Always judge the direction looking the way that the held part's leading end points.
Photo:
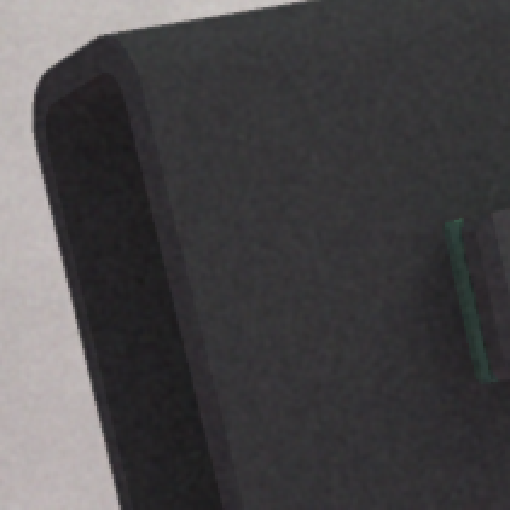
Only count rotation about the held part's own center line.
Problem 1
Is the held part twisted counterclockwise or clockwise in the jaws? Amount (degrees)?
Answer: 5° clockwise
